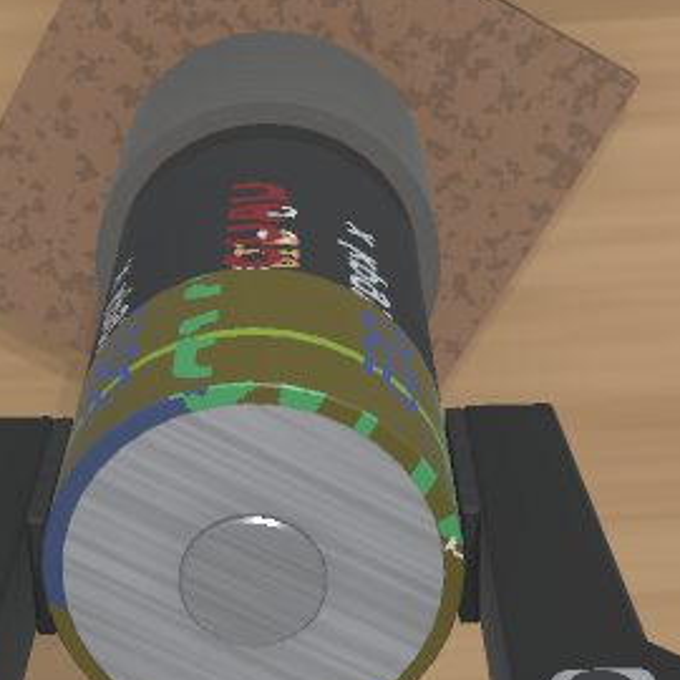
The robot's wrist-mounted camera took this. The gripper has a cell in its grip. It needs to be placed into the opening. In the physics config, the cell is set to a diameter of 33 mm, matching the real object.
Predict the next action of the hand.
It's lined up and straight, so guide it straight in.
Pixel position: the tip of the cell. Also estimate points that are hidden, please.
(267,282)
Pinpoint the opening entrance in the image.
(268,268)
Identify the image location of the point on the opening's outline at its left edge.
(117,259)
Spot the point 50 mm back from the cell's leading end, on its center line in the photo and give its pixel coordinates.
(256,507)
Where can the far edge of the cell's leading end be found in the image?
(259,418)
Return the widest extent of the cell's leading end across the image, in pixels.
303 px
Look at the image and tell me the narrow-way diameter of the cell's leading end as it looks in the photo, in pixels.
279 px
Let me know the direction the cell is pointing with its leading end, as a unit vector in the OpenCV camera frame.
[-0.01, -0.40, 0.92]
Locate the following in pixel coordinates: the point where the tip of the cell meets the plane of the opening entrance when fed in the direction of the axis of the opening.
(268,267)
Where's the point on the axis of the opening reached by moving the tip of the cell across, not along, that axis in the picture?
(267,283)
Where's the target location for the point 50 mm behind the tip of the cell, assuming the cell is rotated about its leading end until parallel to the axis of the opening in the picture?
(255,508)
